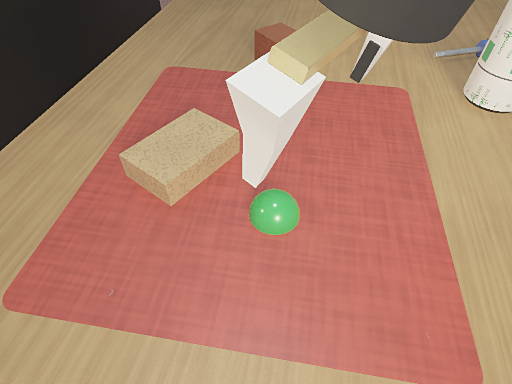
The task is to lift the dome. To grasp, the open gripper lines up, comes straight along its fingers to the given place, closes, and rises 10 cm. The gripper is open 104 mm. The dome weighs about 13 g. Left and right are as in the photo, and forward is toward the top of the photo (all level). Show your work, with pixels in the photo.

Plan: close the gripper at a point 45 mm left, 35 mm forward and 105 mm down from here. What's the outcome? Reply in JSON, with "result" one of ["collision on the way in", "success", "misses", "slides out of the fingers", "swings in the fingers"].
Open fingertips: (197, 240) and (273, 165)
Their height above the table: 11 mm
Way in: clear.
Between the pads: nothing. They close 5 mm to the side of it.
Answer: {"result": "misses"}
